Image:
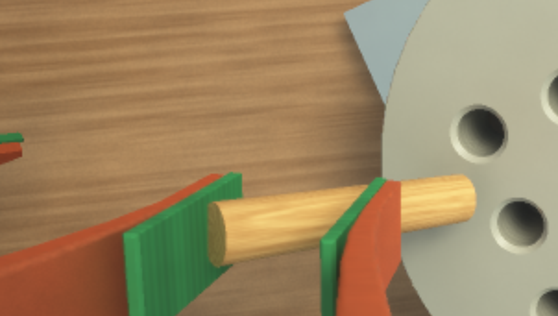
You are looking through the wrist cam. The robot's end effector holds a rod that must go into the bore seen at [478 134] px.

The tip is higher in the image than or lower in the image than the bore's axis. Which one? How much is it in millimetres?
Lower, 14.2 mm

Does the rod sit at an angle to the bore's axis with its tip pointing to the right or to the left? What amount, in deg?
Right, 33°

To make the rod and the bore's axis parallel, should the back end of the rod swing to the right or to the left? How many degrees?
Right, 33°

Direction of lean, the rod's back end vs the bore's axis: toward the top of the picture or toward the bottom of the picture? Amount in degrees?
Up, 6°

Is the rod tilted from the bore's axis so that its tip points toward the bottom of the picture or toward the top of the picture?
Down

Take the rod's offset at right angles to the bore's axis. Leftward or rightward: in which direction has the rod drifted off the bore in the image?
Leftward

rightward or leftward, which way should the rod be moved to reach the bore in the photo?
rightward

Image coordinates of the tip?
[460, 198]

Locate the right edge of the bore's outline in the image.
[502, 135]

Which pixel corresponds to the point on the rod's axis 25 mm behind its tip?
[358, 213]

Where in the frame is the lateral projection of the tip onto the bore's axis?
[474, 137]

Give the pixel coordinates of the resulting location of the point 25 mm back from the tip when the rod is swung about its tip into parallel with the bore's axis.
[414, 238]

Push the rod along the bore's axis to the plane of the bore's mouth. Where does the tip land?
[465, 193]
